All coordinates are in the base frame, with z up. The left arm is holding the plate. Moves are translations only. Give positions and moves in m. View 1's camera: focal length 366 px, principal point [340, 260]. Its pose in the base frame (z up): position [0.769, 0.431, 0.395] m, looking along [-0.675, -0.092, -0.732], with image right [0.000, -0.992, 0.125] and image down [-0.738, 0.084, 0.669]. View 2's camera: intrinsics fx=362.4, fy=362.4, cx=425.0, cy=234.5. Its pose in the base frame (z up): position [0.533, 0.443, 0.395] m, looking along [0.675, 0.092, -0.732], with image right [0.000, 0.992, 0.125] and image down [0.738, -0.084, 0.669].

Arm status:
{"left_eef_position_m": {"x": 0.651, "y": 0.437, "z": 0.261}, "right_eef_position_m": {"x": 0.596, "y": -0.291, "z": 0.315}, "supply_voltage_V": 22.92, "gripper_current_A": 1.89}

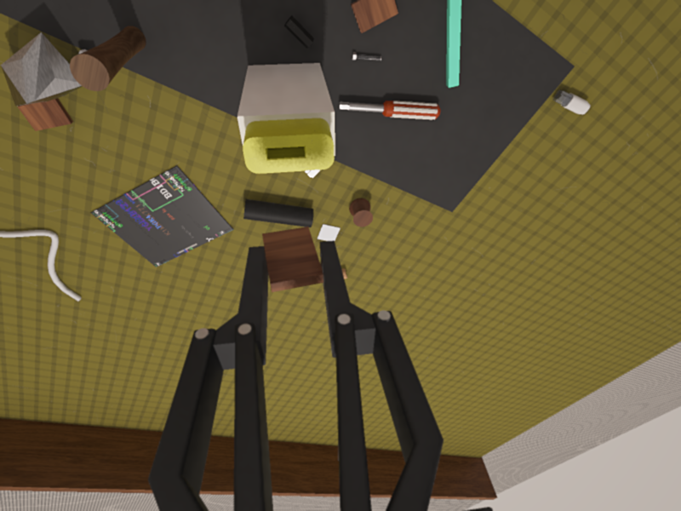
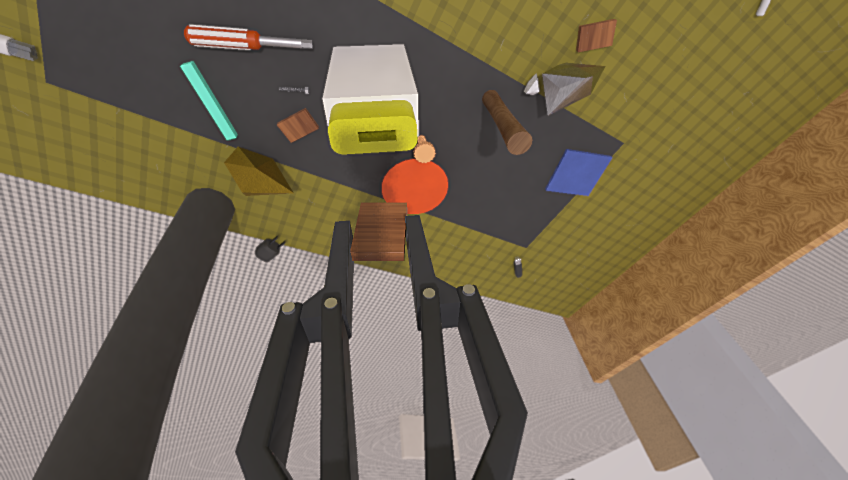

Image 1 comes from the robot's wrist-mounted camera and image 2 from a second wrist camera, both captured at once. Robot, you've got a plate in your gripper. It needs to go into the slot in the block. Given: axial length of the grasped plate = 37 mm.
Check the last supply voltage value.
22.92 V
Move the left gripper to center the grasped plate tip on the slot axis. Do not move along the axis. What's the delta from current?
{"x": 0.004, "y": -0.002, "z": 0.000}
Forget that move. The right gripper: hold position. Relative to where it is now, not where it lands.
{"x": 0.000, "y": 0.000, "z": 0.000}
